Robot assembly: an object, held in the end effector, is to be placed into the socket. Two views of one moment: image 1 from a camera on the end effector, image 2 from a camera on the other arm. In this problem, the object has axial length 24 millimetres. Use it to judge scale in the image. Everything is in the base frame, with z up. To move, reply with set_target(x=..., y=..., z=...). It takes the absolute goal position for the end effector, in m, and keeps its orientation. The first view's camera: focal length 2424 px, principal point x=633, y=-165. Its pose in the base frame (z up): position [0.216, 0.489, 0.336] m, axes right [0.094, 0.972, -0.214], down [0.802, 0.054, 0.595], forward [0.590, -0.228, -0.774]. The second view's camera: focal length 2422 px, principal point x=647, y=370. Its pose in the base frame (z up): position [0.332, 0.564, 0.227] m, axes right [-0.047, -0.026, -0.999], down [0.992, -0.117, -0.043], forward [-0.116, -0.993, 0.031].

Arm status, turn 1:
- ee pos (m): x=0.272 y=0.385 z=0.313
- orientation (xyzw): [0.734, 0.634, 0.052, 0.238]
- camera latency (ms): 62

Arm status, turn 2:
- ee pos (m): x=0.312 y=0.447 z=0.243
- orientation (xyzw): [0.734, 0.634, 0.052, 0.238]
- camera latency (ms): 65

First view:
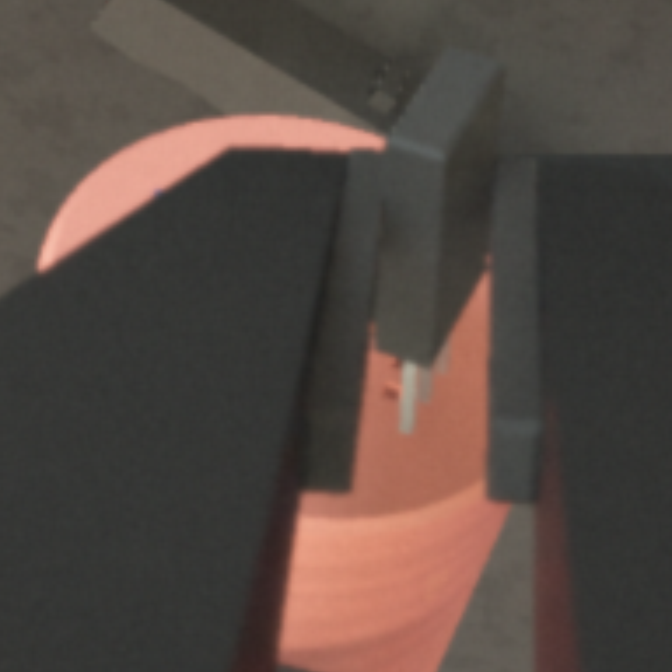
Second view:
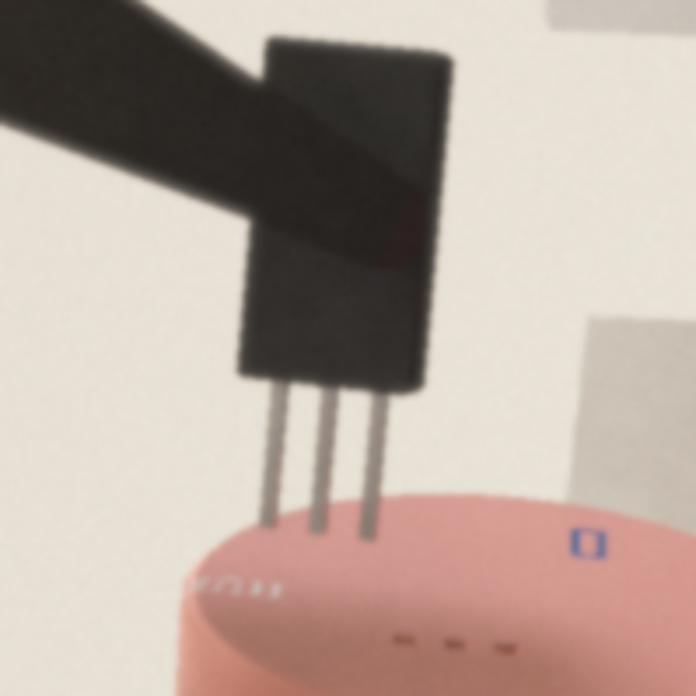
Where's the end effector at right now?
x=0.312 y=0.447 z=0.243

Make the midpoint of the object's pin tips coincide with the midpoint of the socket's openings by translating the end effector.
set_target(x=0.317, y=0.443, z=0.236)

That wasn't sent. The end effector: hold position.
set_target(x=0.312, y=0.447, z=0.243)

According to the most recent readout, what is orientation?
[0.734, 0.634, 0.052, 0.238]
